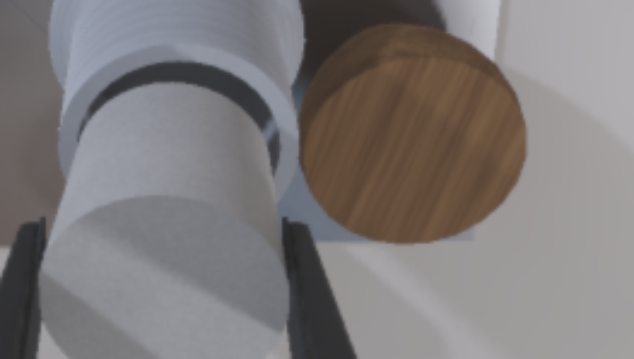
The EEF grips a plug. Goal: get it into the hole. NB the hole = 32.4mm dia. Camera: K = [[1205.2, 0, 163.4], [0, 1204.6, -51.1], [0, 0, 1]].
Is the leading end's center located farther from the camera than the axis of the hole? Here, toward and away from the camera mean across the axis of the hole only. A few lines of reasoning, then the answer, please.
Leading end at (172, 165), hole at (178, 149)
Gap along the axis ≈ 3.5 mm
Pushed straight in, it lands at (172, 153)
Its miss has a component of 3.6 px farther from the camera
Scale that way ≈ 5.27 px/mm
Offset = 3.6 / 5.27 = 0.7 mm
Answer: Yes

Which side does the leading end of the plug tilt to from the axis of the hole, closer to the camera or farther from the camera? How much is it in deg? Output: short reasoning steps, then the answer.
Leading end at (172, 165)
30 mm back along its center line: (163, 295)
If it were straight, that would be at (174, 295)
The difference has a component of 0.3 px farther from the camera
At about 5.89 px/mm, that's 0.3 / 5.89 = 0.1 mm
Its tail end leans asin(0.1 / 30) = 0° that way
Answer: 0 degrees

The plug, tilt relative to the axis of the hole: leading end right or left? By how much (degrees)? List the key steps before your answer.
Leading end at (172, 165)
30 mm back along its center line: (163, 295)
If it were straight, that would be at (174, 295)
The difference has a component of 11.0 px left
At about 7.45 px/mm, that's 11.0 / 7.45 = 1.5 mm
Its tail end leans asin(1.5 / 30) = 3° that way, so its leading end points right
Answer: 3 degrees right
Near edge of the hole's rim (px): (177, 61)
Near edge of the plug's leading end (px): (171, 82)
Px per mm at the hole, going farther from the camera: 5.3
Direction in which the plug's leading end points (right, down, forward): [0.05, -0.42, 0.91]
